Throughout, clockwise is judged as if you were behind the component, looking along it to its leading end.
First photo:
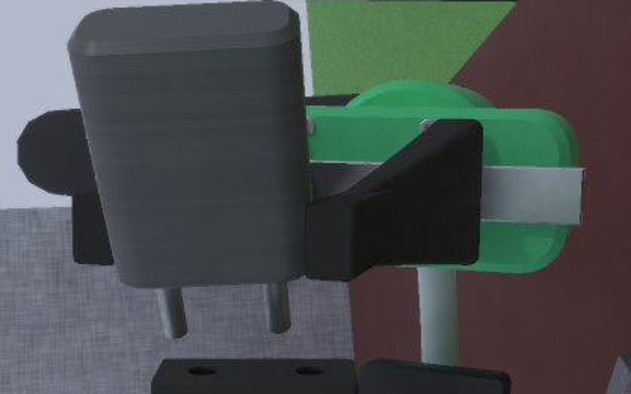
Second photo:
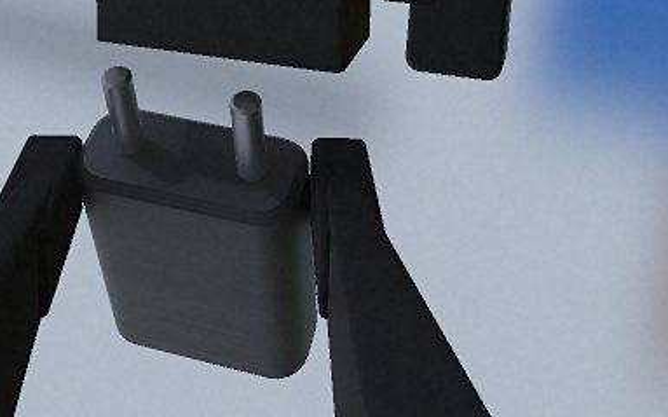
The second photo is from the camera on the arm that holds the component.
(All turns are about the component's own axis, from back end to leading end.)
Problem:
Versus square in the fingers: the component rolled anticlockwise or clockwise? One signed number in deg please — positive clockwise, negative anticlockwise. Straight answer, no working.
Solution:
-17

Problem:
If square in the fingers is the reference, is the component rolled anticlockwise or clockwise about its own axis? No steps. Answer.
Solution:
anticlockwise
